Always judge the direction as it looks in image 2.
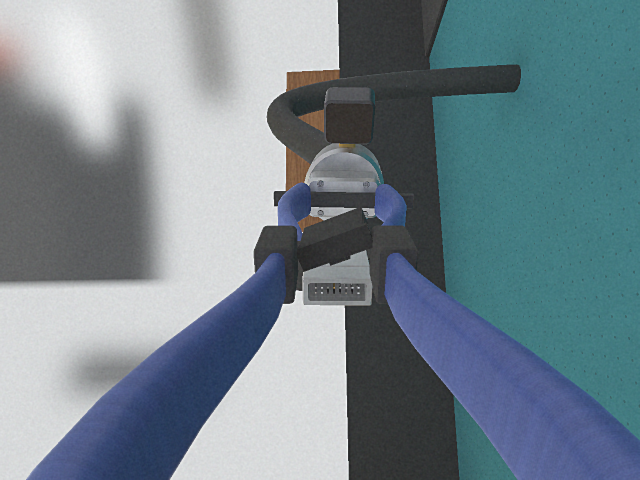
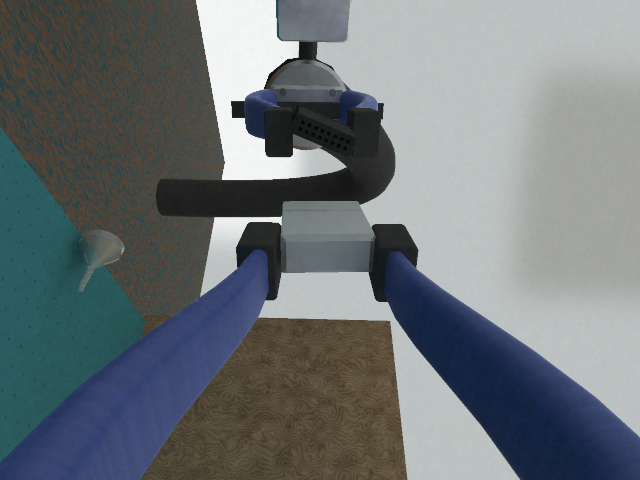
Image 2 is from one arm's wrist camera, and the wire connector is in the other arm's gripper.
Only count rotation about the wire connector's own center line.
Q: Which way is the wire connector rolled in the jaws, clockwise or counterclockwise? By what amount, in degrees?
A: Clockwise, 22 degrees
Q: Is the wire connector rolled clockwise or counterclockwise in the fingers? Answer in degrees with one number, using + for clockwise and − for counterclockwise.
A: +22
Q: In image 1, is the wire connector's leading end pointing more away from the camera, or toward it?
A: Away
